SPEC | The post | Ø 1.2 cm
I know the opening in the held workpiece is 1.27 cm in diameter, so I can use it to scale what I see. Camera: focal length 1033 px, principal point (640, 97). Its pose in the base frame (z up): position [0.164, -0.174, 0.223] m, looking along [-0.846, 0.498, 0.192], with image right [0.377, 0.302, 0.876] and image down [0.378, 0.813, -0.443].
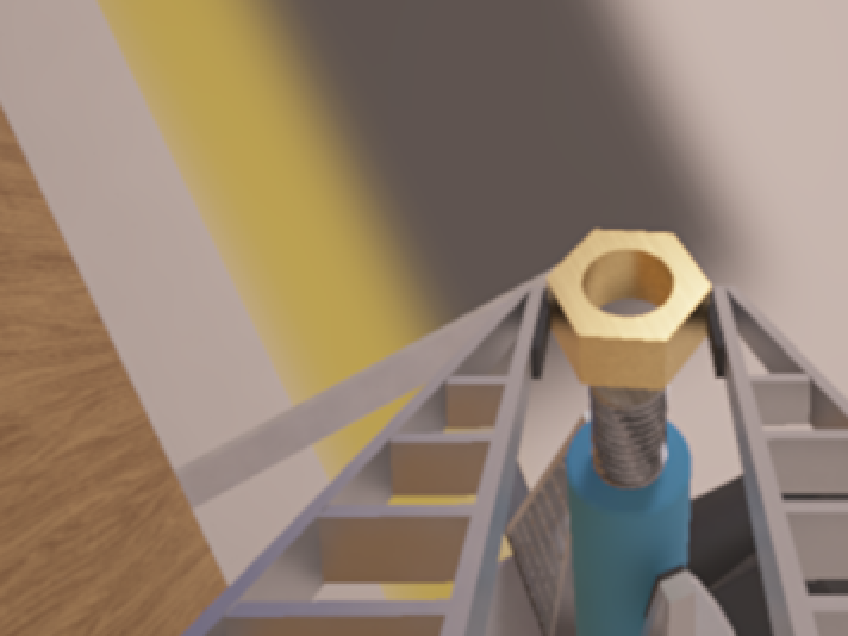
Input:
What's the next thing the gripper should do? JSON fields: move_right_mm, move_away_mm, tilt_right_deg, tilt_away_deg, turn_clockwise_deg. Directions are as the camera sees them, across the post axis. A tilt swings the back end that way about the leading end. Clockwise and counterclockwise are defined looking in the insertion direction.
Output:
{"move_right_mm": 0.0, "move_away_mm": 0.0, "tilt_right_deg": 0, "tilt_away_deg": 0, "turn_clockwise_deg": 0}
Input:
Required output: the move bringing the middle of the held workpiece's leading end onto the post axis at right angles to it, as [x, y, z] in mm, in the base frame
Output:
[0.0, 0.0, 0.0]
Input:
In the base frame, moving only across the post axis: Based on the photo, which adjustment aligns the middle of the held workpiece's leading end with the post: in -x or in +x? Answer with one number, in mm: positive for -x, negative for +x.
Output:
0.0
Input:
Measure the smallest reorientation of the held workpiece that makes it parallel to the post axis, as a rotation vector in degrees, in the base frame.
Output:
[0, 0, 0]
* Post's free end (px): (628, 375)
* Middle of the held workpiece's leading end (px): (628, 332)
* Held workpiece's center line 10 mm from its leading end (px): (628, 283)
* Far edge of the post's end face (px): (628, 344)
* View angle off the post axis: 39°
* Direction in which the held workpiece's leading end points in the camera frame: [0.00, 0.80, 0.59]
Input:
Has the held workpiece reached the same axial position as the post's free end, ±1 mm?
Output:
No
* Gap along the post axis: 9.2 mm
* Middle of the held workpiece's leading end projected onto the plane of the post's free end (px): (628, 375)
